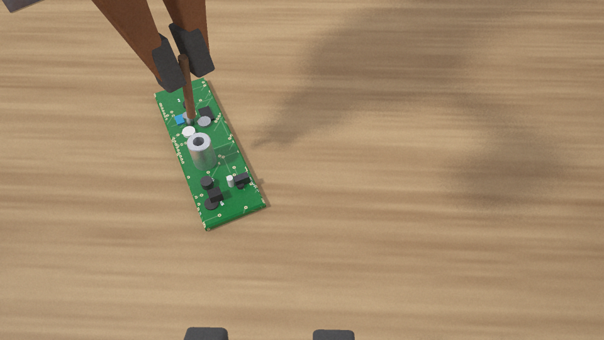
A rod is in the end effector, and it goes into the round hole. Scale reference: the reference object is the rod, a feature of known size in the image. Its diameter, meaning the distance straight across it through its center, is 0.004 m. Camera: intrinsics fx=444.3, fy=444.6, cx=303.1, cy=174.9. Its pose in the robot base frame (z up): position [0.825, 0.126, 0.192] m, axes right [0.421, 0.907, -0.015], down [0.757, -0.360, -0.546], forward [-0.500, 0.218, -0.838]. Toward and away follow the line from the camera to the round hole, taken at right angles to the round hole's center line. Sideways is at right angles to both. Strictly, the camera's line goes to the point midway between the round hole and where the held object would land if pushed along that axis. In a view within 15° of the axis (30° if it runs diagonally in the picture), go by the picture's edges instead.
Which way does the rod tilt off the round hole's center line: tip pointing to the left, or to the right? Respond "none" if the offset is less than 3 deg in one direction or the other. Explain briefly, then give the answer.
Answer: Tip at [191, 115]
30 mm back along its center line: [183, 63]
If it were straight, that would be at [174, 66]
The difference has a component of 9.7 px to the right
At about 2.51 px/mm, that's 9.7 / 2.51 = 3.9 mm
Its top leans asin(3.9 / 30) = 7° that way, so its tip points to the left
=> Left
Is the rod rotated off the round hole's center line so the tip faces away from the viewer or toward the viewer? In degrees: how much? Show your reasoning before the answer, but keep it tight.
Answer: If it were straight, the rod would be seen about 43° from end-on
It's seen about 45° from end-on
Its top leans 45 - 43 = 2° away from the viewer, so its tip points toward the viewer
=> 2 deg toward
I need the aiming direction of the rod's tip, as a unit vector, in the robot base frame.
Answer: [0.02, -0.13, -0.99]
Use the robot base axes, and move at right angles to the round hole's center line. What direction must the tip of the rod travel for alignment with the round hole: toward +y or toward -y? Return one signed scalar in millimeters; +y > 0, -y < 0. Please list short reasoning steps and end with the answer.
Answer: Move to the right ≈ -0.8 mm, along [0.05, 1.00, 0.00]
Move away from the viewer ≈ -3.6 mm, along [-1.00, 0.05, 0.00]
y: -0.8 × 1.0 + -3.6 × 0.05 = -1.0 mm
=> -1.0
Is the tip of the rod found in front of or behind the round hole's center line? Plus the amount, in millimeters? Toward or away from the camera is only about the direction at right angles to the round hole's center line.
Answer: 3.6 mm behind
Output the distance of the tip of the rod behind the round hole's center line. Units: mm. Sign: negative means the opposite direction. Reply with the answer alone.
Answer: 3.6
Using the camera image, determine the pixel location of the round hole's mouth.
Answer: [198, 141]
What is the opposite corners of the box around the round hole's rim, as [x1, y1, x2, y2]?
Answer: [192, 136, 204, 146]
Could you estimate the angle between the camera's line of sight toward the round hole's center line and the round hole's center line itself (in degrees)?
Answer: 40
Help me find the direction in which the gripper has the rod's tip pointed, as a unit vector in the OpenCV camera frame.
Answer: [-0.09, 0.60, 0.79]
